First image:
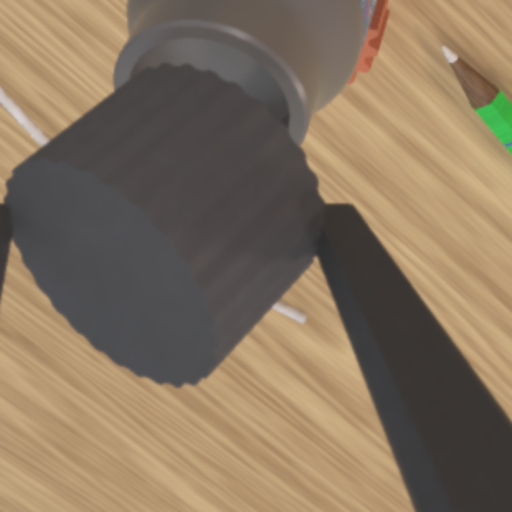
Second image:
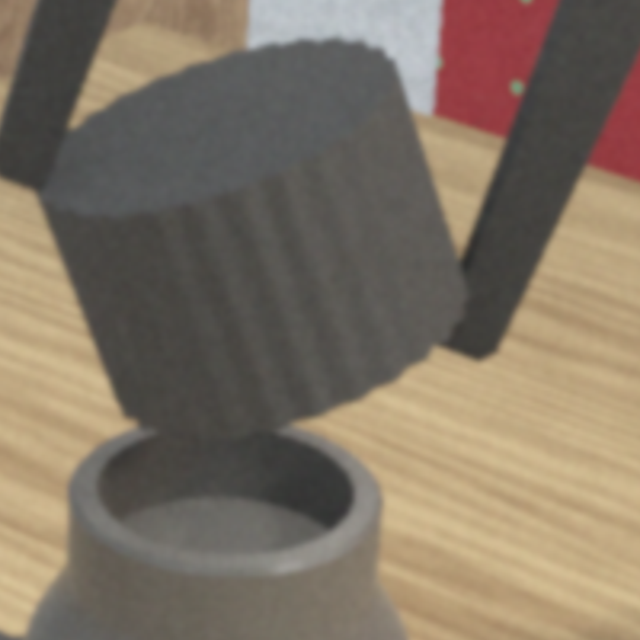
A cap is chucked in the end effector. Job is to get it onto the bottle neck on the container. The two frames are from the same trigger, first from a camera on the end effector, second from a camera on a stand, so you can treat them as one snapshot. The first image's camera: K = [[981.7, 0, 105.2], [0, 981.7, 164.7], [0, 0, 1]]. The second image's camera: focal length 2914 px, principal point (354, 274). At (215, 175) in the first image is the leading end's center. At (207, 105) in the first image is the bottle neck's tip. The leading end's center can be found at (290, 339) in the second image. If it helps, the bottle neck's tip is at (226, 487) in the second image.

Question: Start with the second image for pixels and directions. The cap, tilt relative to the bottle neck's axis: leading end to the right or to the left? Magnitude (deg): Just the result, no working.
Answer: right, 21°

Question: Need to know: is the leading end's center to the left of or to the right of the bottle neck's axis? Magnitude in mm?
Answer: right, 6.8 mm

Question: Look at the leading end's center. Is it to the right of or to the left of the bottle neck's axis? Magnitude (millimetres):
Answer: right, 6.8 mm

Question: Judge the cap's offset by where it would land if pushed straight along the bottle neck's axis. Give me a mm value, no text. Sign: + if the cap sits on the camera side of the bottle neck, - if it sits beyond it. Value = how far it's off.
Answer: -3.0

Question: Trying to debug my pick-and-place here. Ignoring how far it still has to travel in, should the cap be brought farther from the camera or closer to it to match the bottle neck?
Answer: Closer
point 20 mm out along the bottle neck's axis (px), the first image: (174, 178)
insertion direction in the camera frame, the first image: [0.35, -0.69, 0.64]
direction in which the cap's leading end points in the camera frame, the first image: [0.66, -0.54, 0.52]
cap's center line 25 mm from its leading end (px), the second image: (226, 156)
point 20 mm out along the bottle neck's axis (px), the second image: (233, 341)
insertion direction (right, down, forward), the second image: [-0.06, 0.90, 0.43]
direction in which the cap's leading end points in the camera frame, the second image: [0.29, 0.86, 0.41]
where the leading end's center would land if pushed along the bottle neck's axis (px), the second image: (282, 478)
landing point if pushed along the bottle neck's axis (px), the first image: (243, 103)
